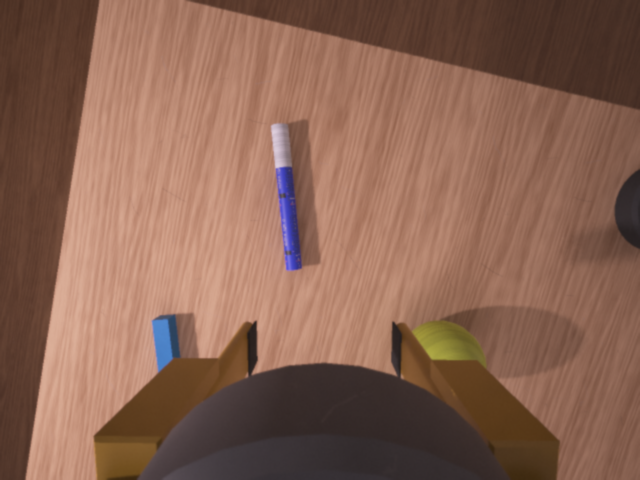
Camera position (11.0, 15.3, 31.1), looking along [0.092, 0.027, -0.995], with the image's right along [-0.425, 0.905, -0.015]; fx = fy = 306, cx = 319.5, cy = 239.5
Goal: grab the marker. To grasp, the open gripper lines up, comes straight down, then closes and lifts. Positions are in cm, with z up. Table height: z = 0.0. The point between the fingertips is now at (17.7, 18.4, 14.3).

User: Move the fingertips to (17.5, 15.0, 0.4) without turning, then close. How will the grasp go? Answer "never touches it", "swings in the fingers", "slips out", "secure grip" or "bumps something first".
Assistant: secure grip

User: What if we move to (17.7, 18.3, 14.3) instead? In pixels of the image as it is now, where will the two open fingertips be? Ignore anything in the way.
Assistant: (254, 339) and (388, 340)

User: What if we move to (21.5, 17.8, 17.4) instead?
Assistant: (198, 431) and (356, 433)
